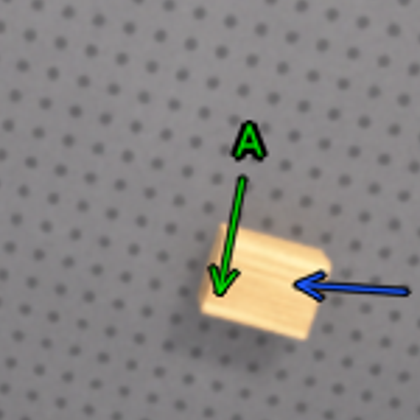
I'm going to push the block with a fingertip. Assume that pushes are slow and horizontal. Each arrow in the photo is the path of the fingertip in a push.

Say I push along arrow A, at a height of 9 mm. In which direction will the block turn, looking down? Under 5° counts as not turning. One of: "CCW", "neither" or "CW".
CCW
